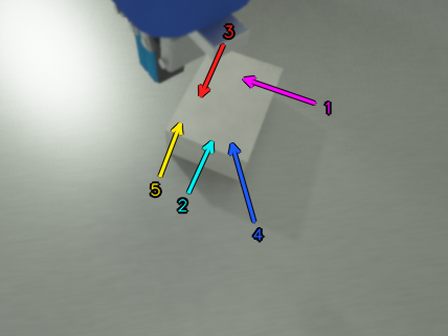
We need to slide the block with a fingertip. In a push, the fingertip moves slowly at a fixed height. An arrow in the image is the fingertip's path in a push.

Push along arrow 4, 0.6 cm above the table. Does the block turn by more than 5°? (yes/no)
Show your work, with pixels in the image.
The push goes from (254, 221) to (232, 144).
In the image, it goes mostly up.
The center of mass is at (224, 110). Projected to the push's height, it's at (223, 117).
The push's line passes through the center of mass.
Pushing up, through the center of mass, slides it with almost no turn.
Answer: no
